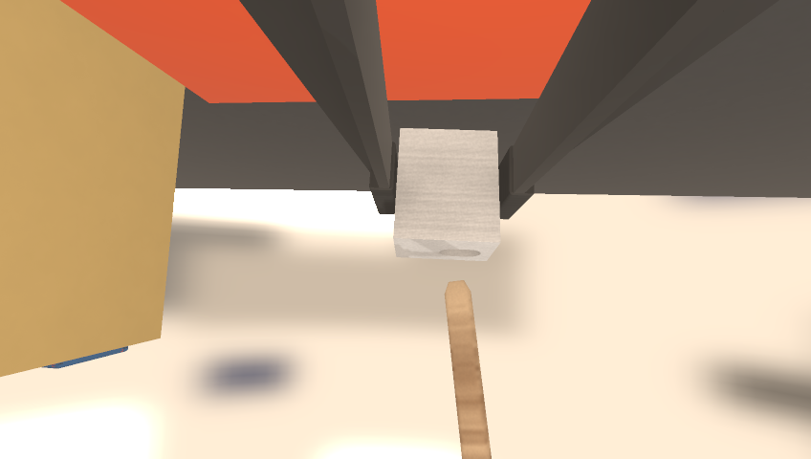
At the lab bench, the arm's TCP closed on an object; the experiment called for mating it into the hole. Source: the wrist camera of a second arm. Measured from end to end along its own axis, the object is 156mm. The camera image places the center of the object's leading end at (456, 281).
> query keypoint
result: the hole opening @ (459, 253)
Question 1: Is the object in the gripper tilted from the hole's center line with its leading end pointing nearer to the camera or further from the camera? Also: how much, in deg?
5° nearer
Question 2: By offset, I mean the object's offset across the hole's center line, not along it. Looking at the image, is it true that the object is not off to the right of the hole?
Yes
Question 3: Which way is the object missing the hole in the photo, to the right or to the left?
It's missing it to the left.
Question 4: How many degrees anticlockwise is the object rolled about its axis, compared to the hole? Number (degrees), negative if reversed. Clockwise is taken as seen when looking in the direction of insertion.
20
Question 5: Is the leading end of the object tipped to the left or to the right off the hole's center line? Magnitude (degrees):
7° left
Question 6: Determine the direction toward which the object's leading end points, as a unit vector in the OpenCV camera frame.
[-0.08, -0.97, 0.25]
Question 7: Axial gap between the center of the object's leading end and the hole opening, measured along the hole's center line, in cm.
0.91 cm
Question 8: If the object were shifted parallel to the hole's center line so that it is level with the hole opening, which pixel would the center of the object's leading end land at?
(456, 255)
